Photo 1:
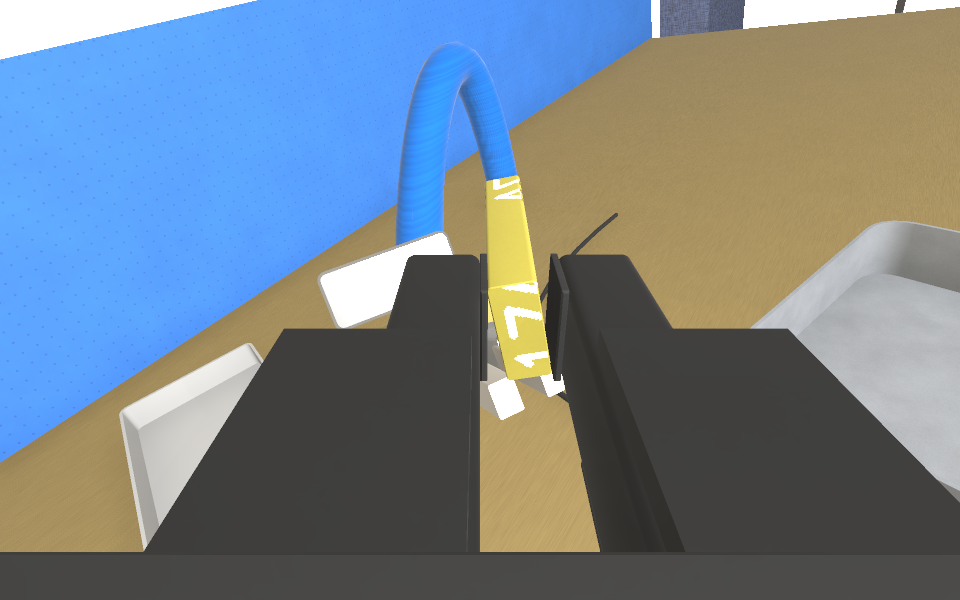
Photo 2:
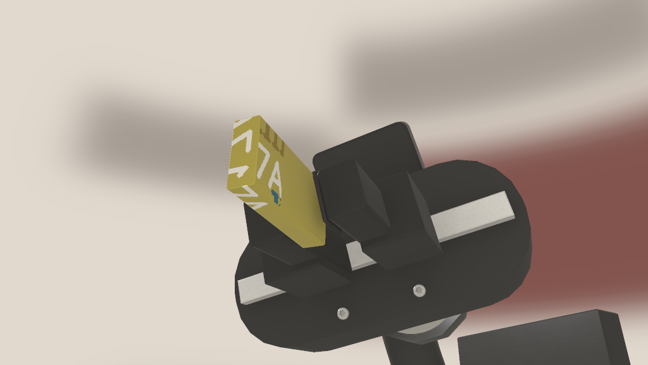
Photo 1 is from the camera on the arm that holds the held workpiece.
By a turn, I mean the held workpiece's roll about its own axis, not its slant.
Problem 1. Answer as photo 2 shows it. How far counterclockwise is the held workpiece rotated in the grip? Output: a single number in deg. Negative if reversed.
-11
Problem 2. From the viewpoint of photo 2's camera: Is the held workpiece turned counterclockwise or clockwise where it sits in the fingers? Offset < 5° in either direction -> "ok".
Clockwise
